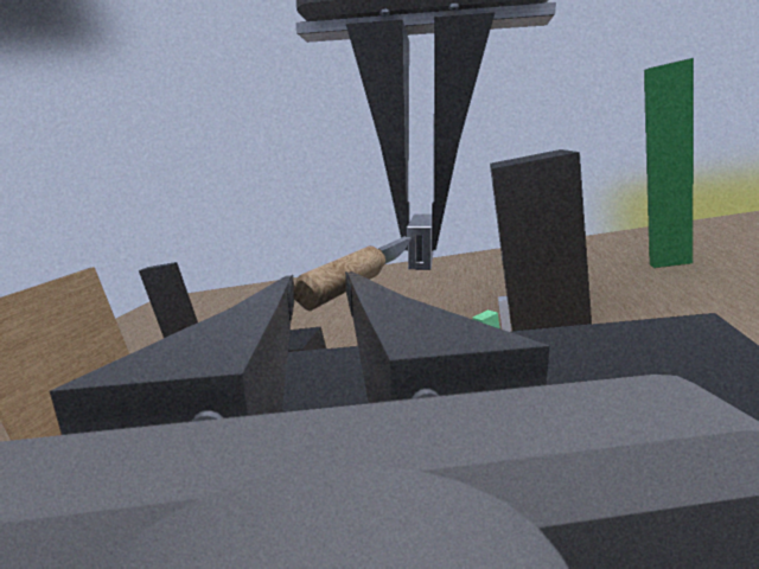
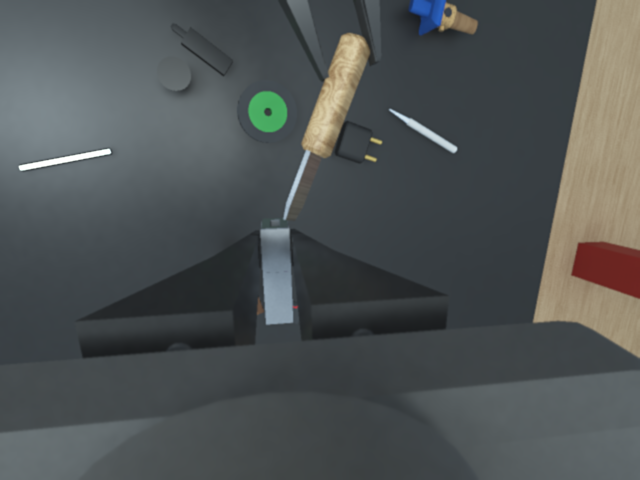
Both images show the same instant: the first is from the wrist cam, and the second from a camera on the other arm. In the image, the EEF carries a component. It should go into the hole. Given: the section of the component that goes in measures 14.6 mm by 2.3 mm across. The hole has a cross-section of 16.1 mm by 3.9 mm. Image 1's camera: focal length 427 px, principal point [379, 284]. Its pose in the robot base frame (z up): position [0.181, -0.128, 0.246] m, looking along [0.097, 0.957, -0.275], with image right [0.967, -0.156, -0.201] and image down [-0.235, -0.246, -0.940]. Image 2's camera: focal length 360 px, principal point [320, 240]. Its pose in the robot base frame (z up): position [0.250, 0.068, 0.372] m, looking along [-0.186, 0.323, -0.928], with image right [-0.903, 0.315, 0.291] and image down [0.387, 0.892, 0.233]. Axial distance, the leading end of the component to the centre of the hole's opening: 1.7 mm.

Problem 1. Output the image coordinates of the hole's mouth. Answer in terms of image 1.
[419, 248]
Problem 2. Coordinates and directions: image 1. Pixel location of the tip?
[406, 244]
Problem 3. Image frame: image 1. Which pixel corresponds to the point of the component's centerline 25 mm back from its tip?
[384, 255]
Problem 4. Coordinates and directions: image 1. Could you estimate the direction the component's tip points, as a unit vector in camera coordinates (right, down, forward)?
[0.52, -0.30, 0.80]
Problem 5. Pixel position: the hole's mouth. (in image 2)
[274, 222]
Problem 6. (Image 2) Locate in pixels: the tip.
[289, 220]
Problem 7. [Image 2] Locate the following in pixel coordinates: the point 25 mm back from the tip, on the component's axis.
[307, 173]
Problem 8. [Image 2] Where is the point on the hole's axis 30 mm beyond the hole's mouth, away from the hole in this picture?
[271, 163]
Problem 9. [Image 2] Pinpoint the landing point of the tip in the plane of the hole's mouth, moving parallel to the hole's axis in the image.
[289, 223]
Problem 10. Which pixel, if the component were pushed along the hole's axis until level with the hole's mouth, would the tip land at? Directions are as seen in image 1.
[406, 244]
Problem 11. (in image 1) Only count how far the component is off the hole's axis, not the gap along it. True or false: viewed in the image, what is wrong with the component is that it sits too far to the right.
False
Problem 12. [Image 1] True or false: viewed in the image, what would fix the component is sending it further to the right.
True
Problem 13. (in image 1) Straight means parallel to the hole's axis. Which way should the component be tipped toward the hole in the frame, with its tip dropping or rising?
dropping
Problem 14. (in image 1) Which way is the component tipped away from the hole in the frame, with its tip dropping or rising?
rising
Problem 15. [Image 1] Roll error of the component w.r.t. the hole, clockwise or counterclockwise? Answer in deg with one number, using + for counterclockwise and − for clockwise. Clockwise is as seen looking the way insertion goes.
-31
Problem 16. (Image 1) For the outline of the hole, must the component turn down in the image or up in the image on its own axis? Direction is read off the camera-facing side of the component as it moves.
Up
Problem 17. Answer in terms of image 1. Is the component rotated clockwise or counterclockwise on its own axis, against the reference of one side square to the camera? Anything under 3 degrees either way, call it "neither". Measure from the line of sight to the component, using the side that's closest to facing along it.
Counterclockwise
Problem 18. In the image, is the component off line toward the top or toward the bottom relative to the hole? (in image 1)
Toward the top
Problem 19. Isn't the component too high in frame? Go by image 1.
Yes
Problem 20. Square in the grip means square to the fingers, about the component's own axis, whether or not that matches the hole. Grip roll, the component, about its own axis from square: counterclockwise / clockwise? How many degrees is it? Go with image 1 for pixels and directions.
30 degrees clockwise
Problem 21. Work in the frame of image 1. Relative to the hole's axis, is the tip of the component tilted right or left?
Right
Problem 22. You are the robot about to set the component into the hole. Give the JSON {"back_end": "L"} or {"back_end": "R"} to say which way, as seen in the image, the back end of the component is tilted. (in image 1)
{"back_end": "L"}
